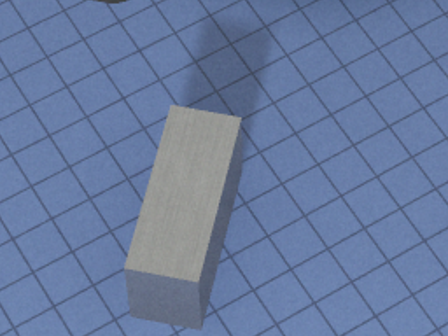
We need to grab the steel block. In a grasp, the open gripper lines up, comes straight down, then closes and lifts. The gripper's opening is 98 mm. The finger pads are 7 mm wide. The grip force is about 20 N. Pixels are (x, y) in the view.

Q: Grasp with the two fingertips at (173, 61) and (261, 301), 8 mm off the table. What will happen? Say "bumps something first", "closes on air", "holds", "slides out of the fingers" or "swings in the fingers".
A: slides out of the fingers
